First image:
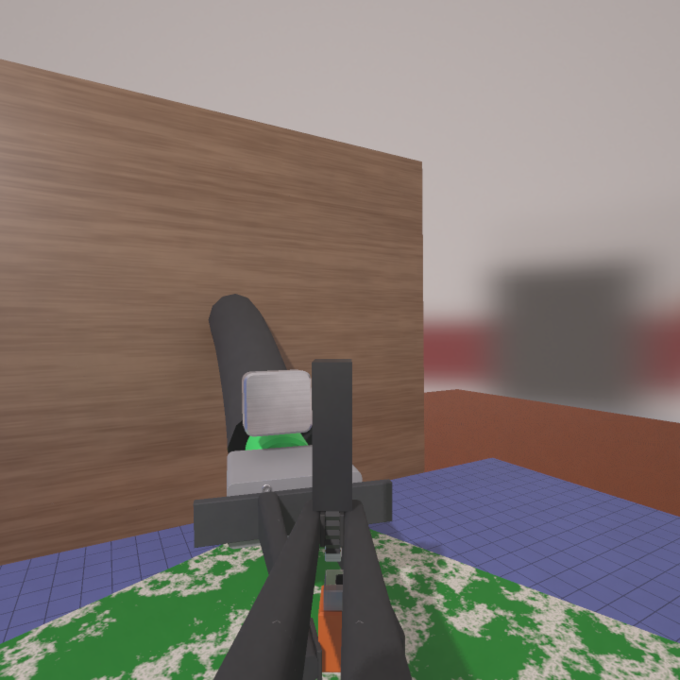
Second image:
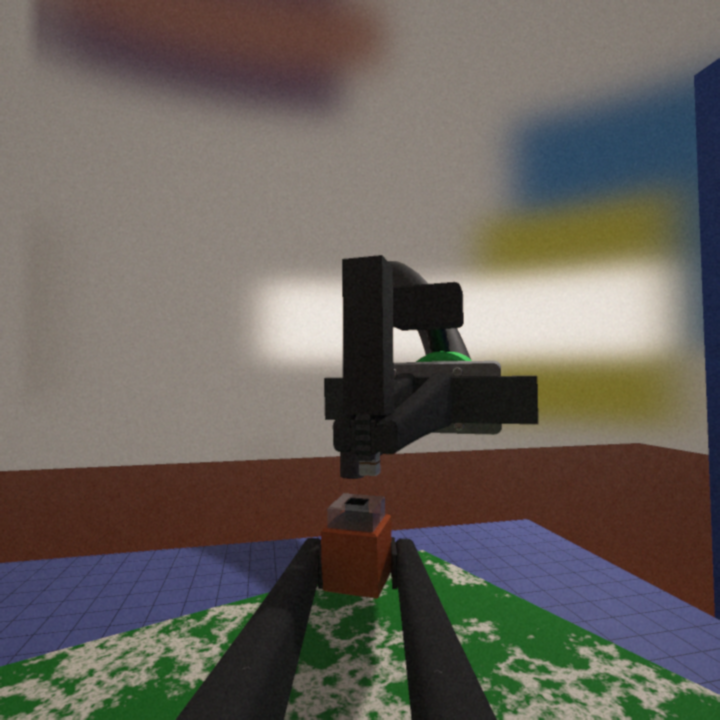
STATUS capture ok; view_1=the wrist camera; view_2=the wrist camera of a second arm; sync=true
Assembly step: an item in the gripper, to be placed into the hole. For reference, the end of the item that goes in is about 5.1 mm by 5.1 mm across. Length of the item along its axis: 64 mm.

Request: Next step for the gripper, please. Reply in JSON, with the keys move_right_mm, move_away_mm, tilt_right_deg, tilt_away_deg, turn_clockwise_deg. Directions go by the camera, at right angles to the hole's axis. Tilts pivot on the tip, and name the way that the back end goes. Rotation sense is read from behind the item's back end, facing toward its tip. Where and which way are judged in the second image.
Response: {"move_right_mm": -4.1, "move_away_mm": -0.5, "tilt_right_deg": -1, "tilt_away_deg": -4, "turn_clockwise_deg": 0}
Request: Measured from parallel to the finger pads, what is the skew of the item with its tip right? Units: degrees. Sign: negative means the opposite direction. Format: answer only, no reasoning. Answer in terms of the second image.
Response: 0
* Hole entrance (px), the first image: (345, 579)
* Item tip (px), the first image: (333, 557)
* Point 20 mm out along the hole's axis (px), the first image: (344, 517)
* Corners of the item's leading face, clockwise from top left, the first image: (325, 553), (341, 553), (341, 561), (325, 561)
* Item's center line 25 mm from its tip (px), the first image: (333, 481)
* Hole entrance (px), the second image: (356, 501)
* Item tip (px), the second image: (370, 474)
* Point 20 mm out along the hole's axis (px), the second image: (355, 434)
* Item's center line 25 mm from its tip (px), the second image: (369, 390)
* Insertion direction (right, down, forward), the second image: [0.02, 1.00, 0.01]
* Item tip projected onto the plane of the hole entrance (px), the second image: (370, 500)
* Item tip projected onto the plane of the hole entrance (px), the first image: (333, 582)
